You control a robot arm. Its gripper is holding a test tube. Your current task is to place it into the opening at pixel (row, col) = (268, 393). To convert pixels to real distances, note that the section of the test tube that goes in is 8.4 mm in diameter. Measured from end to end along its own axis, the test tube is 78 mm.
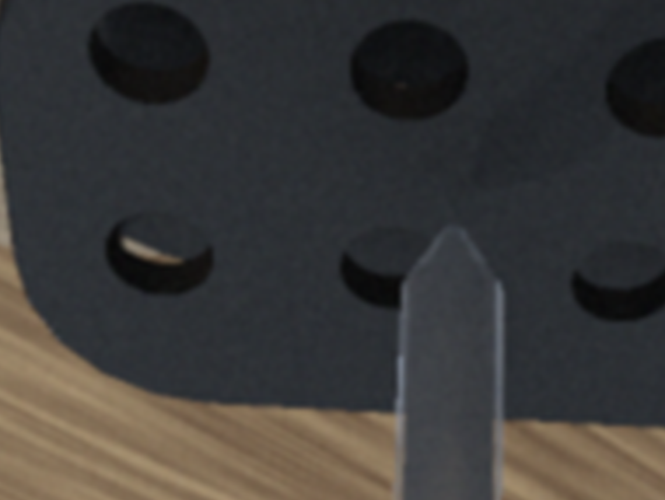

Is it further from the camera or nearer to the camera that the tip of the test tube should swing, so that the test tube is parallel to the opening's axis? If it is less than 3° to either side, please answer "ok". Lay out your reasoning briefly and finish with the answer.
If it were straight, the test tube would be seen about 42° from end-on
It's seen about 40° from end-on
Its rear end leans 42 - 40 = 2° nearer to the camera, so its tip points further from the camera
Final answer: ok
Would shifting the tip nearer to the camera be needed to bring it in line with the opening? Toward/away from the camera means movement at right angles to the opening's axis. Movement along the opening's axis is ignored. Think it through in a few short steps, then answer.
Tip at [453, 235], opening at [393, 268]
Gap along the axis ≈ 4.0 mm
Pushed straight in, it lands at [453, 203]
Its miss has a component of 66.2 px nearer to the camera
Scale that way ≈ 8.79 px/mm
Offset = 66.2 / 8.79 = 7.5 mm
Final answer: No
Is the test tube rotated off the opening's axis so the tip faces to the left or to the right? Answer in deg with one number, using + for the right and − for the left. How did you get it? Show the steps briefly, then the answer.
Tip at [453, 235]
20 mm back along its center line: [449, 400]
If it were straight, that would be at [454, 407]
The difference has a component of 4.8 px to the left
At about 12.37 px/mm, that's 4.8 / 12.37 = 0.4 mm
Its rear end leans asin(0.4 / 20) = 1° that way, so its tip points to the right
Final answer: 1
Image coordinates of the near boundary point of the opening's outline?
[393, 226]
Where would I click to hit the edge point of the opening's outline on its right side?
[447, 269]
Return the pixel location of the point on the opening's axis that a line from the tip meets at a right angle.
[393, 300]
